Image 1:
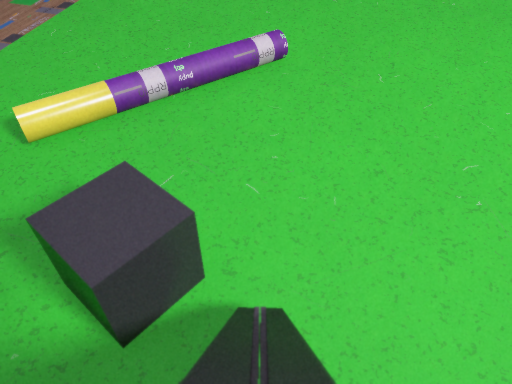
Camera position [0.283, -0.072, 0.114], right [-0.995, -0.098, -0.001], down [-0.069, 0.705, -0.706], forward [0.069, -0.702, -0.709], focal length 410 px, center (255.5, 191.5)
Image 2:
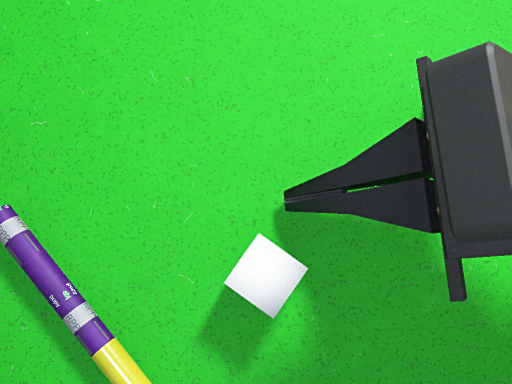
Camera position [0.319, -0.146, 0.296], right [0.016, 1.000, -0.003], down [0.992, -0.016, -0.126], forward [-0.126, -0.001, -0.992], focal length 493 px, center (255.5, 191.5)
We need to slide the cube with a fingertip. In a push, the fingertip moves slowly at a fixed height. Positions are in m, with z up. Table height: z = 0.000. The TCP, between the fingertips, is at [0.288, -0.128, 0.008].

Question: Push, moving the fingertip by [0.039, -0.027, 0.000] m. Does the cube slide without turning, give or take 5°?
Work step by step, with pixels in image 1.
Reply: The push goes from [259, 319] to [149, 234].
In image 1, it goes mostly left.
The center of mass is at [124, 251]. Projected to the push's height, it's at [130, 267].
The push's line passes above the center of mass.
Pushing left, above the center of mass, turns it counterclockwise.
Answer: No
